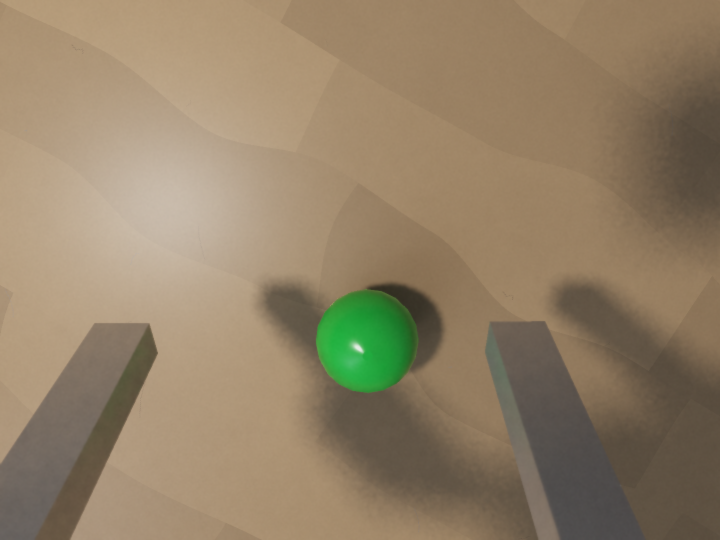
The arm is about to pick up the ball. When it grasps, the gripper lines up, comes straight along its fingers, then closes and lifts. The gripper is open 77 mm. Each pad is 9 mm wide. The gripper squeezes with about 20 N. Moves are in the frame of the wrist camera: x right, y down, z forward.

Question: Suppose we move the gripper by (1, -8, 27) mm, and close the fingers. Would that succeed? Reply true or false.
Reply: false

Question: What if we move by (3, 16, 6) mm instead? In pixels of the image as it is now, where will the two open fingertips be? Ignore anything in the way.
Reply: (174, 399) and (491, 398)

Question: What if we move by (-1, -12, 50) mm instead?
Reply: (210, 279) and (447, 278)

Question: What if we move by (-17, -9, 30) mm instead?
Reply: (136, 294) and (403, 292)
